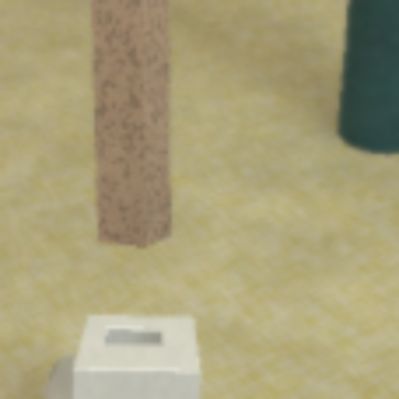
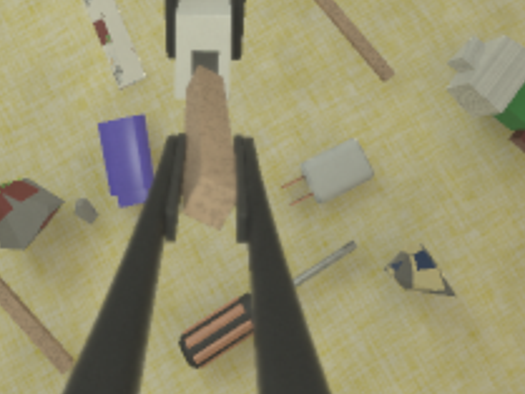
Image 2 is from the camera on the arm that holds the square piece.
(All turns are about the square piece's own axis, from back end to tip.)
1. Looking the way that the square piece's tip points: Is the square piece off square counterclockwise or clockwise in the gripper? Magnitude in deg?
26.7° clockwise
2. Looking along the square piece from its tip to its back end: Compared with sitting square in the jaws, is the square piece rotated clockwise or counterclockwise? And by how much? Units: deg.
26.7° counterclockwise
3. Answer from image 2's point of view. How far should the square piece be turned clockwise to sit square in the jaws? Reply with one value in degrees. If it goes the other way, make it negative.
-26.7
